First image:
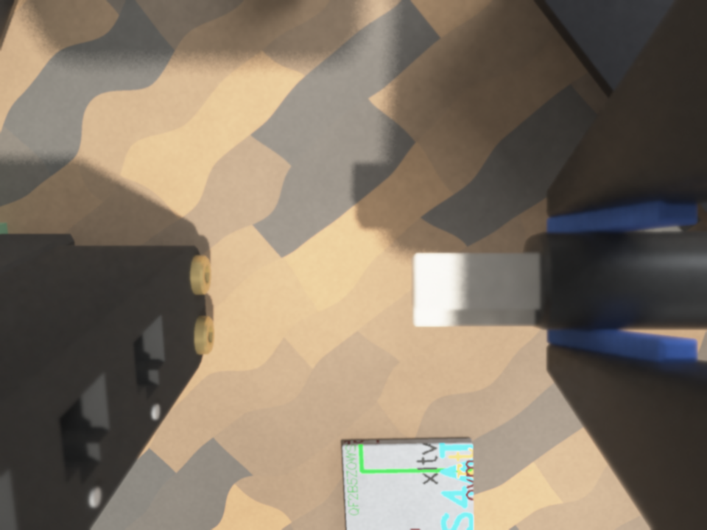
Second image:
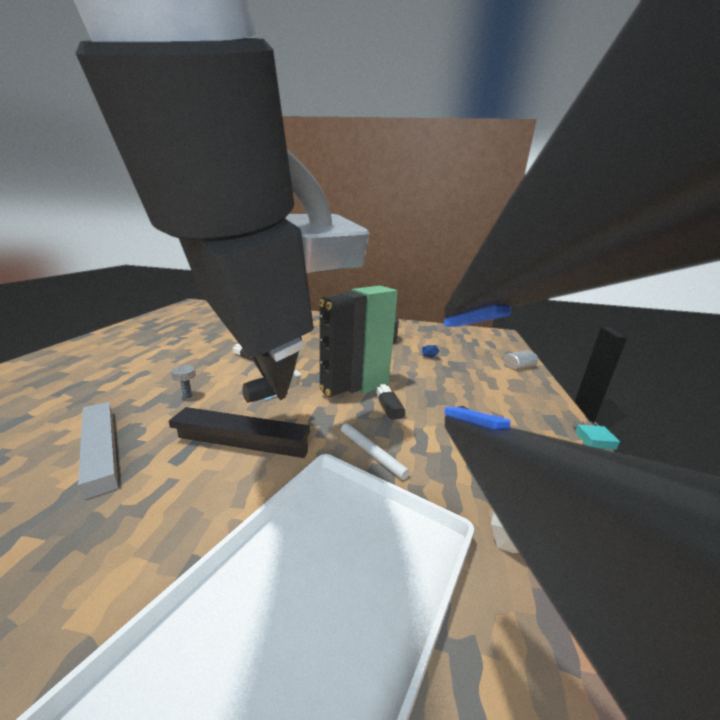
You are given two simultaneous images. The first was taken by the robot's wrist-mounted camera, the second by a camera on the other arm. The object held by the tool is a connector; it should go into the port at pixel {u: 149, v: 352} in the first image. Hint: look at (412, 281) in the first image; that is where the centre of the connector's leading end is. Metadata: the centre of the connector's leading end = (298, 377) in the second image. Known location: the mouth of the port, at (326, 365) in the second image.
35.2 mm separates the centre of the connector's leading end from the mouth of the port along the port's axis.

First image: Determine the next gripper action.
Roll the connector 15 deg anticlockwise, as seen from its back end. Move the connector 9.5 mm toward the bottom of the picture and 5.3 mm further from the camera. Then guide it straight in.

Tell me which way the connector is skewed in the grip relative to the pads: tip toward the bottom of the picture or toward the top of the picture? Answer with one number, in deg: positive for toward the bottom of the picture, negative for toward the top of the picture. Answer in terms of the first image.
1
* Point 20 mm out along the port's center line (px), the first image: (297, 354)
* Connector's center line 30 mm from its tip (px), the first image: (654, 280)
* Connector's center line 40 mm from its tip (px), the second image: (252, 391)
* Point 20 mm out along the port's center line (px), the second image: (307, 370)
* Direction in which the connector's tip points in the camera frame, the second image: [0.76, -0.23, 0.61]
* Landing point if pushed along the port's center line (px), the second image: (333, 367)
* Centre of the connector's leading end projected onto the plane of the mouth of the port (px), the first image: (138, 280)

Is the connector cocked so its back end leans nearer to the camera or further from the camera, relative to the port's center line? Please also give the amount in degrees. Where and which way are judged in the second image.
0 deg

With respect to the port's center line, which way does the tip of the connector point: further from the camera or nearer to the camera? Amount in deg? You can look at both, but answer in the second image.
0 deg
